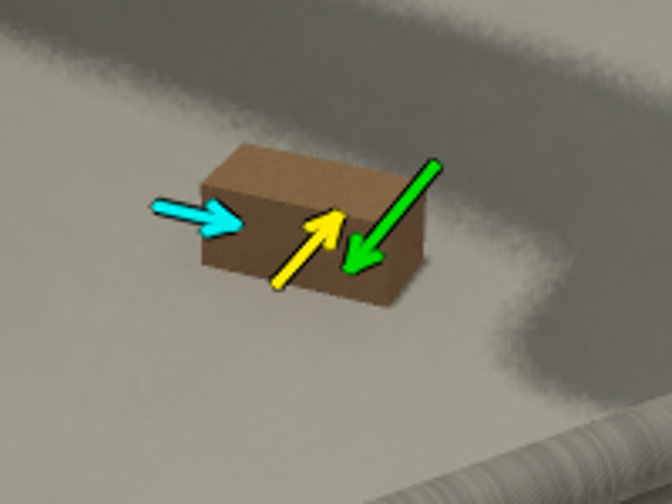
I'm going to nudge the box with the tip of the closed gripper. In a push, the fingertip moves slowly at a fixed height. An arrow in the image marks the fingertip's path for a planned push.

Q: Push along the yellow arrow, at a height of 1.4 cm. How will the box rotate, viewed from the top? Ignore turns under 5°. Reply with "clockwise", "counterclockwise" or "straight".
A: counterclockwise
